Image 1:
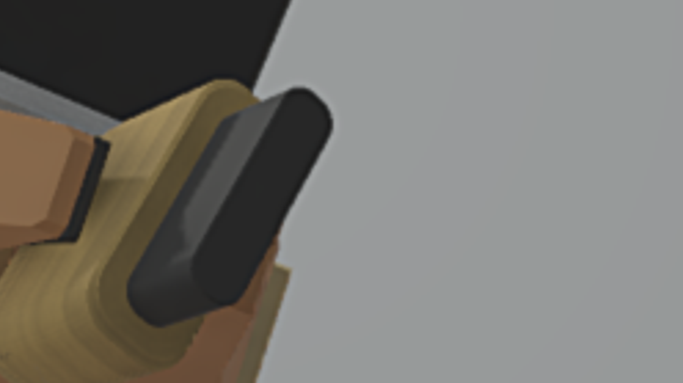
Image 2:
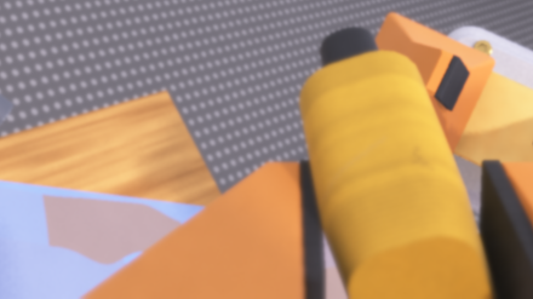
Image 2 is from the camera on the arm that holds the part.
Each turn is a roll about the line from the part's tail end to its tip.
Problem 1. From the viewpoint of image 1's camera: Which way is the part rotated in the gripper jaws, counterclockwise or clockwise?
clockwise
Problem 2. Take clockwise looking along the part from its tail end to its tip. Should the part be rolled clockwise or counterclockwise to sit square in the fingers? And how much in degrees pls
clockwise, 17.0°
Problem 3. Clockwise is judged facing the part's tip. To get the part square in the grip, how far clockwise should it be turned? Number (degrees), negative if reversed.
-17.0
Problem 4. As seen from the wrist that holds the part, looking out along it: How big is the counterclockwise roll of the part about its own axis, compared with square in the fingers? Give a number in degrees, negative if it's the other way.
17.0
